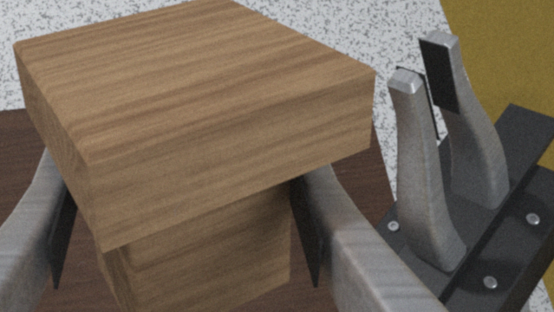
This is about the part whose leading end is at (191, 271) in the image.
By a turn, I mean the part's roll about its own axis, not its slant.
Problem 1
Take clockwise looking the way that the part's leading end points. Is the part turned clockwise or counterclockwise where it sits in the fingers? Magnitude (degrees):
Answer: 26.7° counterclockwise
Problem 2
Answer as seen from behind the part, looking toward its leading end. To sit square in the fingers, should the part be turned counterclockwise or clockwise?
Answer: clockwise
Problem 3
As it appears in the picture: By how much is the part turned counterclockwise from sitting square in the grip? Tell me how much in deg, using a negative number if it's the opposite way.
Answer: 26.7
